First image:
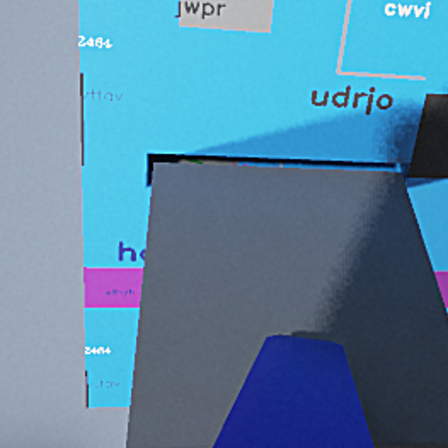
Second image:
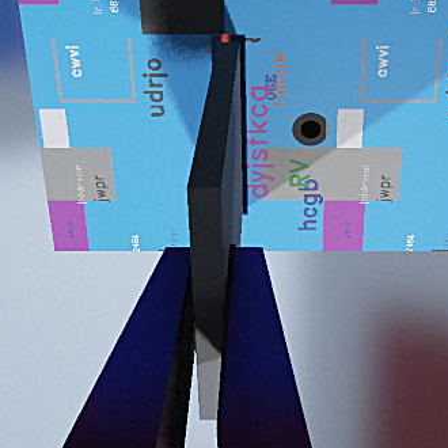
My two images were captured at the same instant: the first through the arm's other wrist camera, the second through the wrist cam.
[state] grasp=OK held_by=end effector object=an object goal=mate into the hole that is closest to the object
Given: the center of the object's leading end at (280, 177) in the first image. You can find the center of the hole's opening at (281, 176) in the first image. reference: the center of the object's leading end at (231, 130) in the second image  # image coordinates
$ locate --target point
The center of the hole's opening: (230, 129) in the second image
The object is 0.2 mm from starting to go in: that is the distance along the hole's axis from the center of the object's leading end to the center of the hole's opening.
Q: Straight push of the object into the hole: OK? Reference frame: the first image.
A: Yes. It's lined up and straight, so push it straight in.
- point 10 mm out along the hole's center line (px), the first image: (286, 220)
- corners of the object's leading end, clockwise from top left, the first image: (153, 161), (401, 171), (396, 191), (153, 183)
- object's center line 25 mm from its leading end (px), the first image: (294, 302)
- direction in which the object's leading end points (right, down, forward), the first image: [-0.16, -0.53, 0.84]
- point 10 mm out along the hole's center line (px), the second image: (227, 157)
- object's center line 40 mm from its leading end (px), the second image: (213, 279)
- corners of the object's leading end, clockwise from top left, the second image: (217, 41), (239, 41), (242, 211), (223, 211)
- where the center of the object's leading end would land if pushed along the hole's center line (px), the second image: (231, 130)
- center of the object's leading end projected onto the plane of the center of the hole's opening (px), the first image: (280, 176)
